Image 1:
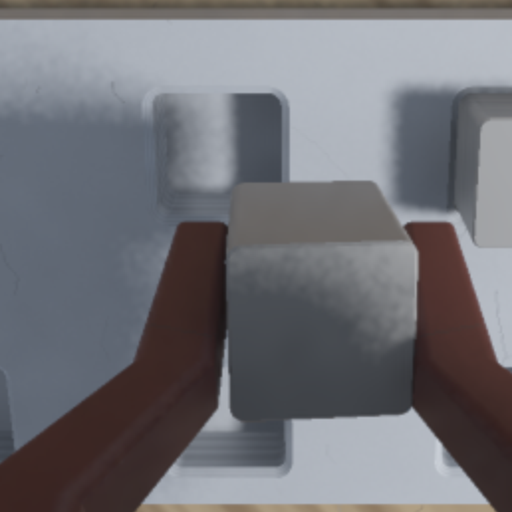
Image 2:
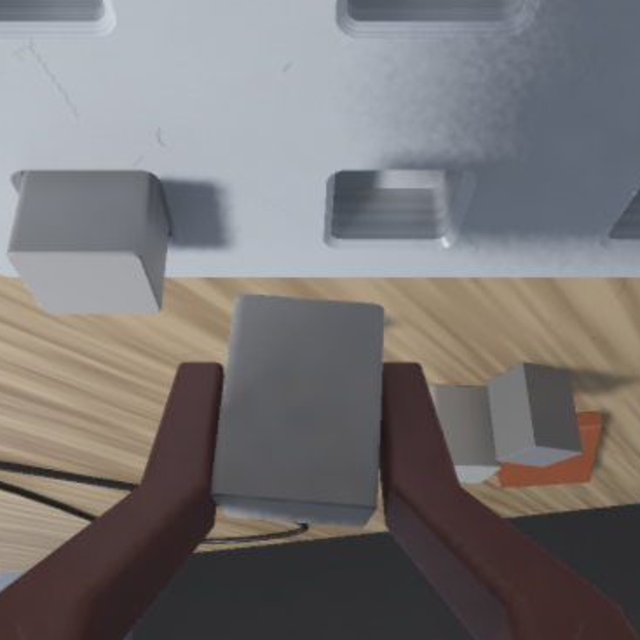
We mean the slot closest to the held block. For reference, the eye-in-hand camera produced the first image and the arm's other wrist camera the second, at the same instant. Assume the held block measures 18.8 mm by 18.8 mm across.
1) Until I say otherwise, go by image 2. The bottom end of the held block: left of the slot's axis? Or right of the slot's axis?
left

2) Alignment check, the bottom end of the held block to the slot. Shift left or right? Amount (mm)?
right, 13.1 mm

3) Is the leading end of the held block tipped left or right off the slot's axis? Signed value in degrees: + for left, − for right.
-5

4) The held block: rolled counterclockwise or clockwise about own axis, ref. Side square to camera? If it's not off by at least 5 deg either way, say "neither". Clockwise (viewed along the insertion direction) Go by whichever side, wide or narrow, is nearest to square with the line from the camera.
neither

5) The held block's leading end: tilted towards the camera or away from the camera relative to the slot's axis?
towards

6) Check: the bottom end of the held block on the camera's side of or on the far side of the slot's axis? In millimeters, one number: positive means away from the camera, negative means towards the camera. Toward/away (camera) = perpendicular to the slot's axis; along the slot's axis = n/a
-7.2

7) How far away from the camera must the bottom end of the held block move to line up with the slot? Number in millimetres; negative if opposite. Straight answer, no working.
+7.2
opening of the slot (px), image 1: [217, 157]
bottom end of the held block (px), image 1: [306, 252]
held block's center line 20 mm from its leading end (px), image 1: [319, 315]
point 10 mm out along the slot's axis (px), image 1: [209, 178]
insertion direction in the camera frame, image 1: [0.00, -0.28, 0.96]
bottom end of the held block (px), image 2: [308, 325]
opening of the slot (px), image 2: [395, 212]
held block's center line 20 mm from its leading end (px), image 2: [296, 474]
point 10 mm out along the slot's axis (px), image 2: [399, 268]
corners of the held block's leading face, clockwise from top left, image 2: [233, 291], [385, 302], [372, 353], [244, 343]
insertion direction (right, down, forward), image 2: [0.00, -0.89, 0.46]
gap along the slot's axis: 22.1 mm
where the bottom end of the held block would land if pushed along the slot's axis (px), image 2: [307, 190]
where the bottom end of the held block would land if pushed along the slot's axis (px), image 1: [307, 195]
